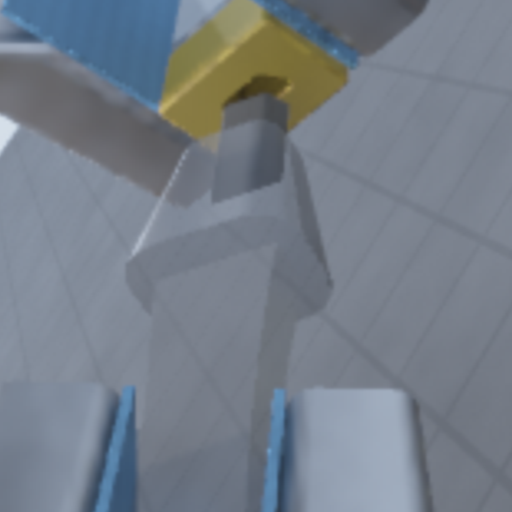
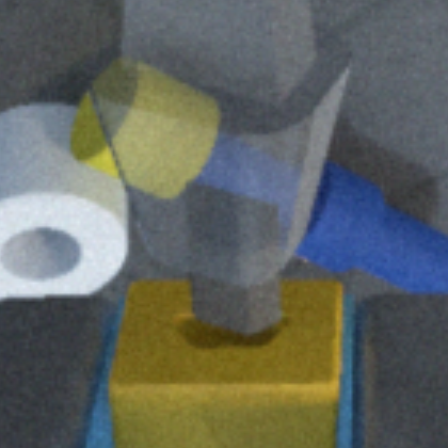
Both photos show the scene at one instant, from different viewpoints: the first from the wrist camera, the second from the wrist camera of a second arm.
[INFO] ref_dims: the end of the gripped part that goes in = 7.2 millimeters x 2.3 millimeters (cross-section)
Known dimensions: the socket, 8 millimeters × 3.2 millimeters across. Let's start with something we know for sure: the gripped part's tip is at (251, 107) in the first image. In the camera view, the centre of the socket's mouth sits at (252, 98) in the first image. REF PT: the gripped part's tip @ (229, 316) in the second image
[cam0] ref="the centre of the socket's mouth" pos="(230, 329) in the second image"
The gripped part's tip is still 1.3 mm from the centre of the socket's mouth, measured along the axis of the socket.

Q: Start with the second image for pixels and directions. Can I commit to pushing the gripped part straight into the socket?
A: Not yet. Turn the gripped part 22° anticlockwise, as seen from its back end. Then slide it straight in.
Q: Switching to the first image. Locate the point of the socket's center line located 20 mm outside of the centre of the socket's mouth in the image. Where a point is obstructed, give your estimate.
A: (233, 252)
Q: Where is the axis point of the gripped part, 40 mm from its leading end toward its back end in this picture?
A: (206, 463)
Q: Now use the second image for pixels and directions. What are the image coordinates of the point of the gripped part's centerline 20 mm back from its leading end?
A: (220, 87)
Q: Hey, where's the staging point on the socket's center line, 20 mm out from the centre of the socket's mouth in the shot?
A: (221, 103)
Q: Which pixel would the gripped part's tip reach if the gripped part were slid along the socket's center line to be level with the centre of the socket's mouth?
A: (230, 330)
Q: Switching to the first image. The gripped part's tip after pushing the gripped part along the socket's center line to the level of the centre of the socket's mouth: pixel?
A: (252, 98)
